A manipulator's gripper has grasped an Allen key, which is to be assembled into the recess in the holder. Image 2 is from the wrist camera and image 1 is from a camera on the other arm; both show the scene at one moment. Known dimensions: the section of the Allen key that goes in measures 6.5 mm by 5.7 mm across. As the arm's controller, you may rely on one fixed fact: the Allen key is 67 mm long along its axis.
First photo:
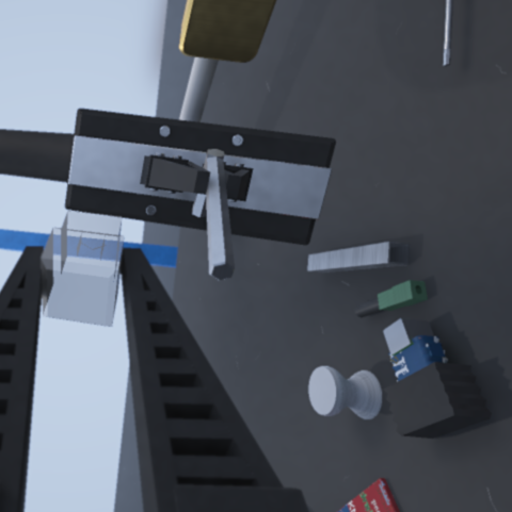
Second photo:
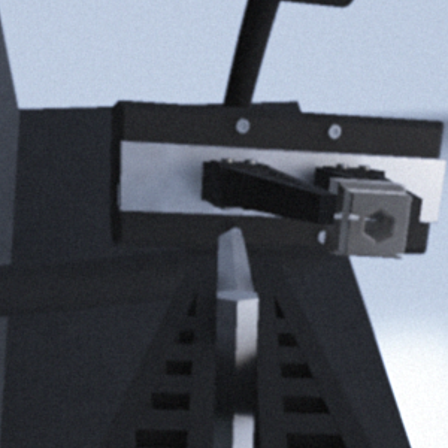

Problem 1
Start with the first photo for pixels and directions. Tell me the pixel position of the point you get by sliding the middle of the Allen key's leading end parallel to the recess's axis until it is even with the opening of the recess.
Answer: [222, 272]
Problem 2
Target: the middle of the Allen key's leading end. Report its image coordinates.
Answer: [222, 272]
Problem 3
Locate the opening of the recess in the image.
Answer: [93, 237]
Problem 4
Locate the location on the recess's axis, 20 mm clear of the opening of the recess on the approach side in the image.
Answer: [104, 197]
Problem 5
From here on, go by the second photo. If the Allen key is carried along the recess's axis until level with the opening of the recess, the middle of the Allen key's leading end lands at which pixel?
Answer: [230, 243]
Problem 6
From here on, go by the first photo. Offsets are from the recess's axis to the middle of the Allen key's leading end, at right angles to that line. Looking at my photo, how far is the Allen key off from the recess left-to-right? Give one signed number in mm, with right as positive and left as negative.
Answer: +33.5 mm
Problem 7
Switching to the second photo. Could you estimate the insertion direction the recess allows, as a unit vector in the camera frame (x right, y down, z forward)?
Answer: [0.02, -0.25, 0.97]
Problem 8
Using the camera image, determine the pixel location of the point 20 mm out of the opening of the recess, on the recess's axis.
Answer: [400, 239]
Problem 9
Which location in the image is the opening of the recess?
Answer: [378, 226]
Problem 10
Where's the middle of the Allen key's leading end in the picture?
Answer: [230, 243]
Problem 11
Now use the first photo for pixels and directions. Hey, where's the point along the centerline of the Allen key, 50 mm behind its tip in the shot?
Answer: [215, 179]
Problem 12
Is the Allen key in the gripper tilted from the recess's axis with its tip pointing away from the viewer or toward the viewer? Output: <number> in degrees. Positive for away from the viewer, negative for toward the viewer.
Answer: 0
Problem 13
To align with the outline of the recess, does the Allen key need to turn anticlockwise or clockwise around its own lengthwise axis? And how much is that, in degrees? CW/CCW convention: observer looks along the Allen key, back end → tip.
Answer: Clockwise, 2 deg
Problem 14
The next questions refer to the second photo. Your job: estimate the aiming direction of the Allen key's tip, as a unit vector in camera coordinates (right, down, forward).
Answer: [0.02, -0.25, 0.97]
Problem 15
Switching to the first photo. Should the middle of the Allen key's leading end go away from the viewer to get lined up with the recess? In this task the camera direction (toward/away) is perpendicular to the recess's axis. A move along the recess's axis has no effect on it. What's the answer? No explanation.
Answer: No
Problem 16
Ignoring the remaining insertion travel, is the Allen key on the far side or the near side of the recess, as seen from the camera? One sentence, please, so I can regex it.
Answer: It is on the far side.
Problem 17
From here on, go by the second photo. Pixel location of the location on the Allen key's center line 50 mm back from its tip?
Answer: [234, 294]
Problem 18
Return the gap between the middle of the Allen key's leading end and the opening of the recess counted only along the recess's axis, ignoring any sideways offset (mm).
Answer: 0.2 mm
